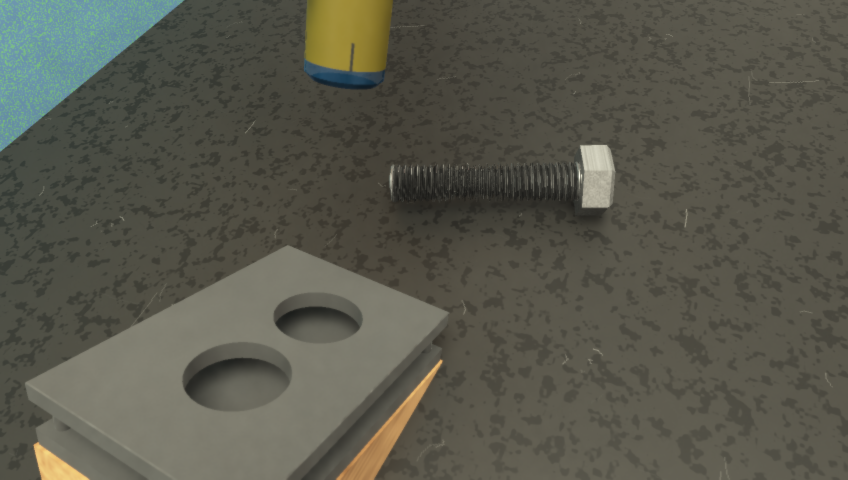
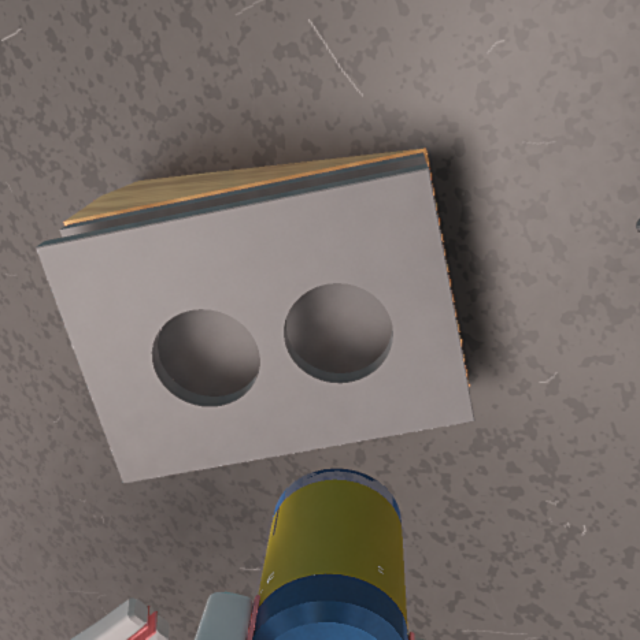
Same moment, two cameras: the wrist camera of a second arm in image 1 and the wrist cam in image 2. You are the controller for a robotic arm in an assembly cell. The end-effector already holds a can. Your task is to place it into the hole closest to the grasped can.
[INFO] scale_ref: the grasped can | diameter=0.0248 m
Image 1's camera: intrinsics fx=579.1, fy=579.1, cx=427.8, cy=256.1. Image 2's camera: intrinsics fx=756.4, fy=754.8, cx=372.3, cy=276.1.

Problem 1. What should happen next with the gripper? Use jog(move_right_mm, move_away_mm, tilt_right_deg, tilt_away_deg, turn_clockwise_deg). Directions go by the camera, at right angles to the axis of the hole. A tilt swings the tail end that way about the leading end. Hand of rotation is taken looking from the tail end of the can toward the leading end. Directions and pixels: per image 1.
jog(-2.5, -2.7, 0, 0, 0)
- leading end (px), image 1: (344, 80)
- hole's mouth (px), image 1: (318, 316)
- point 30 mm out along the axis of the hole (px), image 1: (323, 247)
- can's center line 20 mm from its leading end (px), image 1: (349, 12)
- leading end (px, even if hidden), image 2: (337, 516)
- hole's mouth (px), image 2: (338, 334)
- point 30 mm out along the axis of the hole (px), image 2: (333, 379)
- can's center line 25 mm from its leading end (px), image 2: (331, 612)
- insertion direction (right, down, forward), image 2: [0.00, -0.34, 0.94]
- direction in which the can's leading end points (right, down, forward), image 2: [0.00, -0.34, 0.94]
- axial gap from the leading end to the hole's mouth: 88.4 mm
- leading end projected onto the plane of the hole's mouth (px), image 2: (350, 333)
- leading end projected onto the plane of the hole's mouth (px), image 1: (325, 312)
